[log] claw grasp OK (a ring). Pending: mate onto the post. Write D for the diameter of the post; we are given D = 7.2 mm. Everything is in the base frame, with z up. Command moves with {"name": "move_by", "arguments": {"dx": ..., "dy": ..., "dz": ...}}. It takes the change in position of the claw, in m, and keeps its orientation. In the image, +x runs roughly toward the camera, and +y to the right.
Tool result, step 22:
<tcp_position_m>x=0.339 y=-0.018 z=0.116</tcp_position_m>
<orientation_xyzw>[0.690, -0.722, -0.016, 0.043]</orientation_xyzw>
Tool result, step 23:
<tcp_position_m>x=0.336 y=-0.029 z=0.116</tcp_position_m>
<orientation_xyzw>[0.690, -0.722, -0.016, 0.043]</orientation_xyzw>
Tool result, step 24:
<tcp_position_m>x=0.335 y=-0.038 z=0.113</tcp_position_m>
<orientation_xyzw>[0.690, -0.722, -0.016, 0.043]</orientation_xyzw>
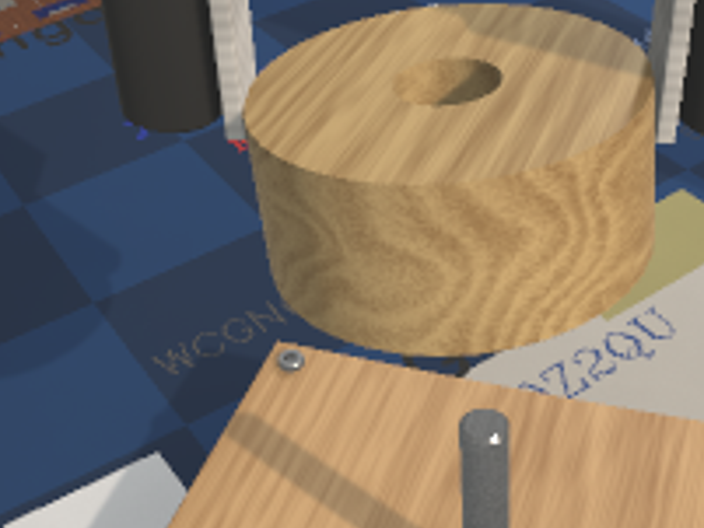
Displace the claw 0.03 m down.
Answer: {"name": "move_by", "arguments": {"dx": 0.000, "dy": 0.000, "dz": -0.030}}
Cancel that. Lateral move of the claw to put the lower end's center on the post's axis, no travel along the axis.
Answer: {"name": "move_by", "arguments": {"dx": -0.002, "dy": 0.002, "dz": 0.000}}
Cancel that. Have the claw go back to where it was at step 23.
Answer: {"name": "move_by", "arguments": {"dx": 0.001, "dy": 0.009, "dz": 0.003}}
